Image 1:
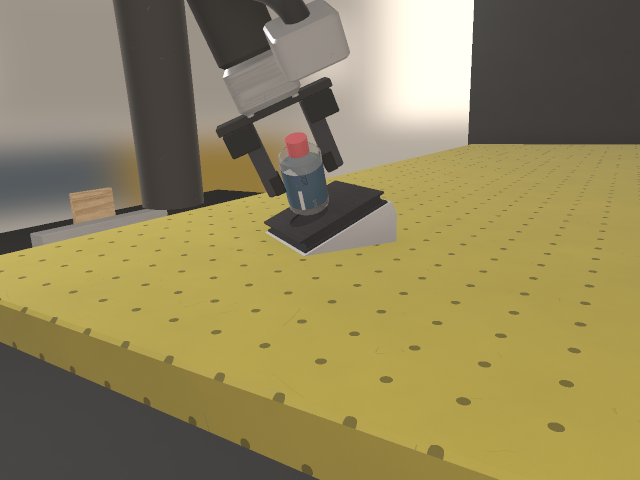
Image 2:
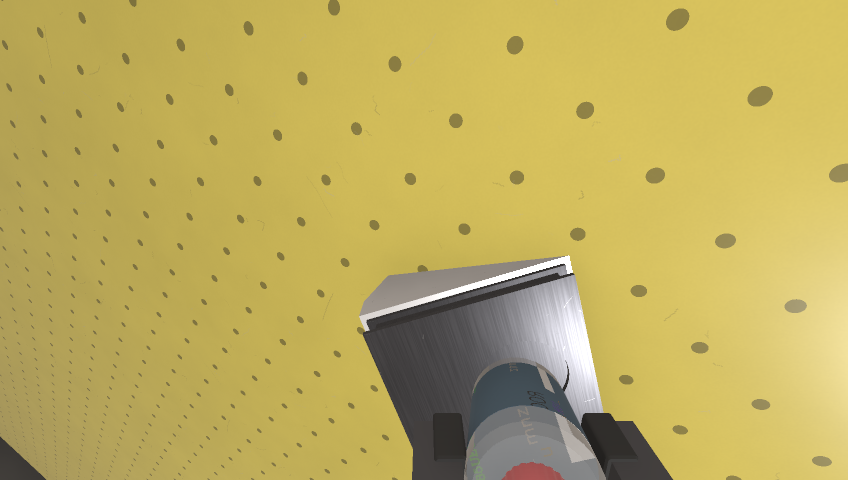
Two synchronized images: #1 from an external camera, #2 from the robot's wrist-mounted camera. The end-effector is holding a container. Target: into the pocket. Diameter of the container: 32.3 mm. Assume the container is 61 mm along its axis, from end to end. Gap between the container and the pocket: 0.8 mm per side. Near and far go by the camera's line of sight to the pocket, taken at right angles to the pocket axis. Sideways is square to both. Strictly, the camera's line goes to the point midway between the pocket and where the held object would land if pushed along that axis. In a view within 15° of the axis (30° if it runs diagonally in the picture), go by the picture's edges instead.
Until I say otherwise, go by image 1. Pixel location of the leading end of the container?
(309, 204)
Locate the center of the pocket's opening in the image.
(308, 215)
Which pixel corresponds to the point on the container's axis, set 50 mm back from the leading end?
(298, 150)
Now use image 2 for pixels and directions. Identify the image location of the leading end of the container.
(517, 400)
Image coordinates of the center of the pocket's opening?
(524, 379)
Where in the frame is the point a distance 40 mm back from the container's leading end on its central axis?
(530, 473)
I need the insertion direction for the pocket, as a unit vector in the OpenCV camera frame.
[0.00, -0.31, 0.95]
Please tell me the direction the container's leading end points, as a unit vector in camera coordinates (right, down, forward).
[0.18, 0.01, 0.98]
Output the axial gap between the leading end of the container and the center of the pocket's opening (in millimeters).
8 mm
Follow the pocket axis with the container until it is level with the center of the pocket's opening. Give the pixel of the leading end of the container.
(512, 384)
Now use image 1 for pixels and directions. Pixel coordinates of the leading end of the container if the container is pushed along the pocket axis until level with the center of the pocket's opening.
(313, 212)
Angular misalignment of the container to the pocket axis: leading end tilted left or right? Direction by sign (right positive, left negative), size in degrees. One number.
-10
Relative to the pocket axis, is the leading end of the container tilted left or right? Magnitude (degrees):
left, 10°
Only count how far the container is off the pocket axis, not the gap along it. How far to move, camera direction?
3 mm toward the camera.
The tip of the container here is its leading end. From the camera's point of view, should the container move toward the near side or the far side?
Toward the near side.
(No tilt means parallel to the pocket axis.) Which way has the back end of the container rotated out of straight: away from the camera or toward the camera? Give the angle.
Toward the camera, 19°
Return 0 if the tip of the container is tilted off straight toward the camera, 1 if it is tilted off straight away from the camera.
1
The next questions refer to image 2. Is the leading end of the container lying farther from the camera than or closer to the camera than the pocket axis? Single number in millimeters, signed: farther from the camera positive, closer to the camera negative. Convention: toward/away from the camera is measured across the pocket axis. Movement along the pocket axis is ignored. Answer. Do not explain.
1
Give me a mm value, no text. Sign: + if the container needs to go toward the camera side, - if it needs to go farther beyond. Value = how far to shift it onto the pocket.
1
